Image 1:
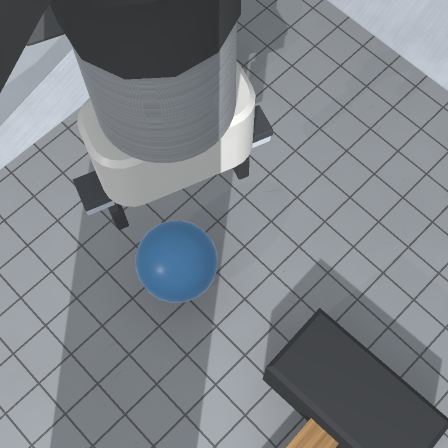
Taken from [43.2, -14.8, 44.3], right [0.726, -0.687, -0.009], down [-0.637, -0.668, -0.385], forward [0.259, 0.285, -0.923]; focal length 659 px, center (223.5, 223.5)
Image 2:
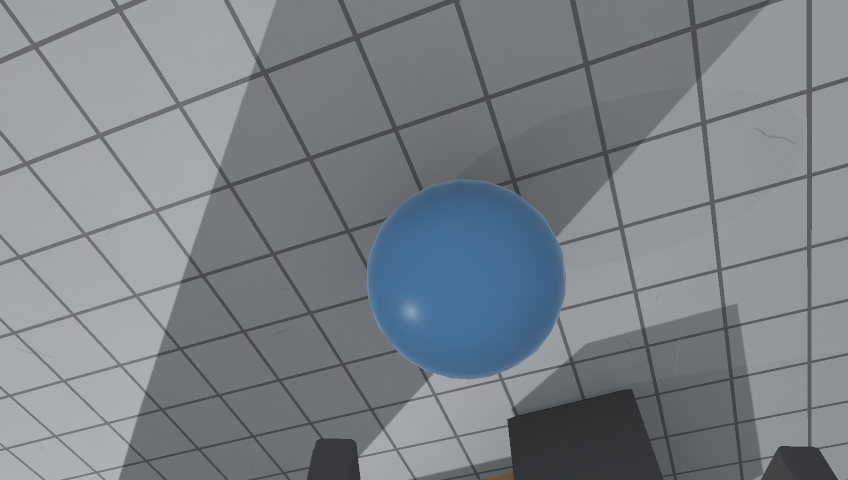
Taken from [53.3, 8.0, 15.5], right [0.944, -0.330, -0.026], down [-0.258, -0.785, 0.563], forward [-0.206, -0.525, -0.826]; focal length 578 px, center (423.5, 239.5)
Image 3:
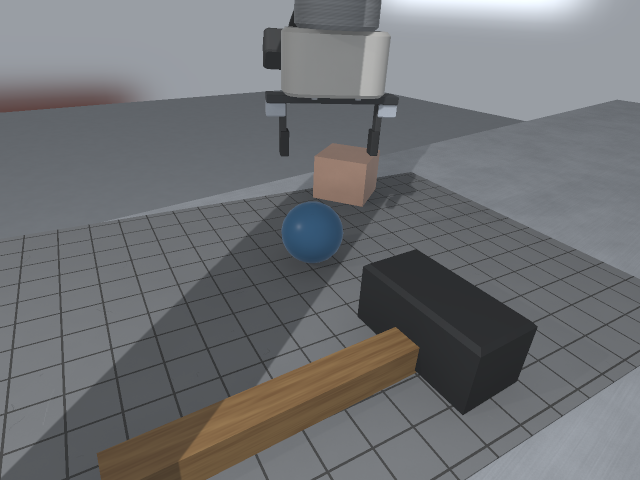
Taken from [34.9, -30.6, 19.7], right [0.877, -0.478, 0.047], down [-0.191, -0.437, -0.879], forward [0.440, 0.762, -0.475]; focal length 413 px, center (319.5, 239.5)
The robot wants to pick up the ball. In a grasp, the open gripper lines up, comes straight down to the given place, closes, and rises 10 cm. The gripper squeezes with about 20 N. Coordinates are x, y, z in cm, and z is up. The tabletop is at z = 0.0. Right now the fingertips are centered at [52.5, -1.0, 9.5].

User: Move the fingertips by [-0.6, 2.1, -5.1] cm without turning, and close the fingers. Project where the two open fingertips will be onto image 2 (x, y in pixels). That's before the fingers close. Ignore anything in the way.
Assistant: [327, 215] and [631, 217]

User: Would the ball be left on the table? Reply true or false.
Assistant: true

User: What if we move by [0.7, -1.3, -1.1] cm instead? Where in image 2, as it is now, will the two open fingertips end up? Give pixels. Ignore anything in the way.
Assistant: [422, 444] and [776, 450]

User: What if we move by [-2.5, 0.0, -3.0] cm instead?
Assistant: [271, 361] and [579, 365]

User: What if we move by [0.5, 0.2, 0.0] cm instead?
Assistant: [385, 448] and [800, 455]
